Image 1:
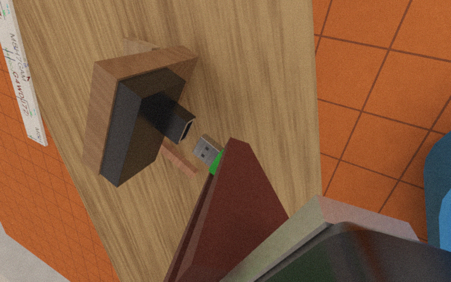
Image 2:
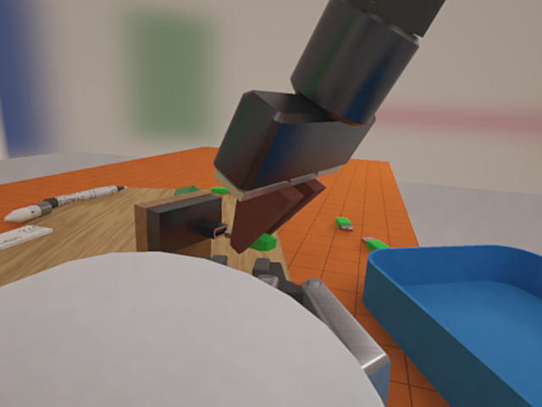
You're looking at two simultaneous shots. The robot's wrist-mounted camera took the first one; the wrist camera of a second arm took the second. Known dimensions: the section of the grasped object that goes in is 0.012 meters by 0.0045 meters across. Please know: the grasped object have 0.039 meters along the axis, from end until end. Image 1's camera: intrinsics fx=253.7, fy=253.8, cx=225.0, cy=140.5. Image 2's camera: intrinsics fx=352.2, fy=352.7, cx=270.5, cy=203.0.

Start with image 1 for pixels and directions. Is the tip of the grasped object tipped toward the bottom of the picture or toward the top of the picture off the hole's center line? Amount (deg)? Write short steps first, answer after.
Tip at (198, 142)
10 mm back along its center line: (214, 155)
If it were straight, that would be at (214, 155)
The difference has a component of 0.7 px toward the bottom of the picture
At about 2.05 px/mm, that's 0.7 / 2.05 = 0.3 mm
Its back end leans asin(0.3 / 10) = 2° that way, so its tip points toward the top of the picture
Answer: 2° up

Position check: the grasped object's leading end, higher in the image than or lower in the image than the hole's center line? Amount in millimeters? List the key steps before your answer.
Tip at (198, 142), hole at (186, 131)
Gap along the axis ≈ 9.0 mm
Pushed straight in, it lands at (184, 132)
Its miss has a component of 2.1 px toward the bottom of the picture
Scale that way ≈ 2.0 px/mm
Offset = 2.1 / 2.0 = 1.0 mm
Answer: 1.0 mm lower
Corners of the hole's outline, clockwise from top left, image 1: (187, 123), (193, 120), (185, 137), (179, 141)
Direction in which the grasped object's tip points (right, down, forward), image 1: [-0.77, -0.62, 0.13]
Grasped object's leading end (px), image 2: (229, 232)
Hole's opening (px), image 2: (221, 231)
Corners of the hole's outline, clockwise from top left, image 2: (215, 230), (226, 226), (226, 232), (215, 237)
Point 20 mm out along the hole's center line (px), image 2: (241, 238)
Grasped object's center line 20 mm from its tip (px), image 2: (250, 238)
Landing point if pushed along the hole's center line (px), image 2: (221, 229)

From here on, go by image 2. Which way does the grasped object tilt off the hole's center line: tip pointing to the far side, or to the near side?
Far side

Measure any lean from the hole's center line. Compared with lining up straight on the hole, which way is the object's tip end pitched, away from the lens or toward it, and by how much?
Away from the lens, 2°
